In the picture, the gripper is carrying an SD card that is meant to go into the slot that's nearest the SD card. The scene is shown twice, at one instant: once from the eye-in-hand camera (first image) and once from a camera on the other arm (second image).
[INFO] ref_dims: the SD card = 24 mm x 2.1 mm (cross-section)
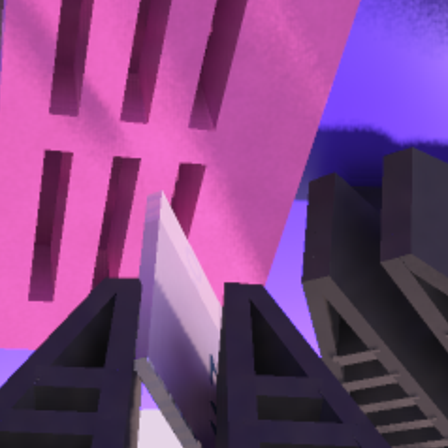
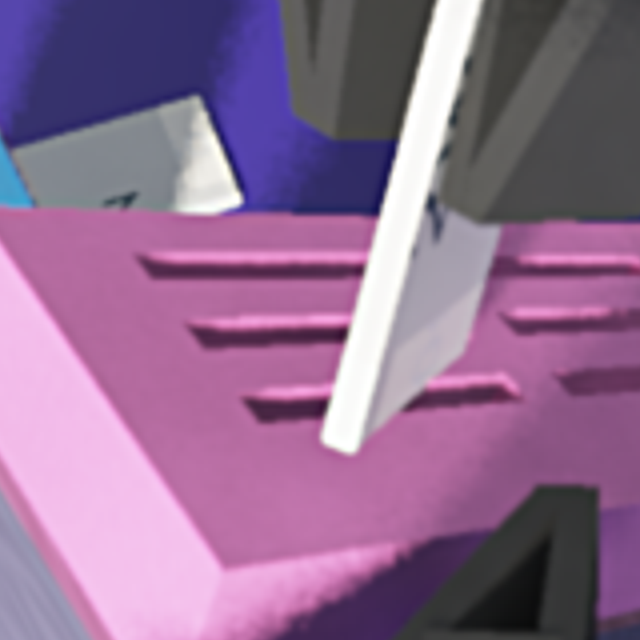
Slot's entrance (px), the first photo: [175, 240]
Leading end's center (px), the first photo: [189, 259]
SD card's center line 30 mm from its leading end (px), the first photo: [183, 420]
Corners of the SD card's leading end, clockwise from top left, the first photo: [147, 194], [162, 189], [227, 318], [214, 322]
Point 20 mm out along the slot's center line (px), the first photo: [195, 341]
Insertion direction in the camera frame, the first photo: [-0.15, -0.67, 0.73]
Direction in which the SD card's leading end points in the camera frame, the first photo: [0.02, -0.64, 0.77]
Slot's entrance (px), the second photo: [392, 397]
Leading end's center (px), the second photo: [400, 393]
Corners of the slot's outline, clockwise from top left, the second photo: [235, 393], [504, 374], [527, 401], [259, 424]
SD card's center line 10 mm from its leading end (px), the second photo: [434, 272]
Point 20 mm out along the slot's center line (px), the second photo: [484, 177]
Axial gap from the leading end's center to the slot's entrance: 2 mm
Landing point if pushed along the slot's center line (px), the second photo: [390, 415]
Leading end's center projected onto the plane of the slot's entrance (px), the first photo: [187, 249]
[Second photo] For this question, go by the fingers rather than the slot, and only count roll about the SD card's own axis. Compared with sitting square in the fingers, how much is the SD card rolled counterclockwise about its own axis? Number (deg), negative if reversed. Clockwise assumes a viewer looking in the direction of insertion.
25
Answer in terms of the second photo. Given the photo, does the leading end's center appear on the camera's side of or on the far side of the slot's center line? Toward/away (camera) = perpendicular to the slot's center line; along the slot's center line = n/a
Camera's side
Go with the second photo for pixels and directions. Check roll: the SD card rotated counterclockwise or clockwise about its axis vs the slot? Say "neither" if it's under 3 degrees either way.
Counterclockwise
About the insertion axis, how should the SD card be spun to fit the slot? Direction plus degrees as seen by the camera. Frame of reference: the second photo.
CW 34°
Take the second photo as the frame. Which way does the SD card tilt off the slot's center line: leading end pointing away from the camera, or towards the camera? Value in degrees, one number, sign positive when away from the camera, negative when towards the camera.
-8
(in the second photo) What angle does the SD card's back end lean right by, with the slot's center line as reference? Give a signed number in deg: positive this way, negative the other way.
-6
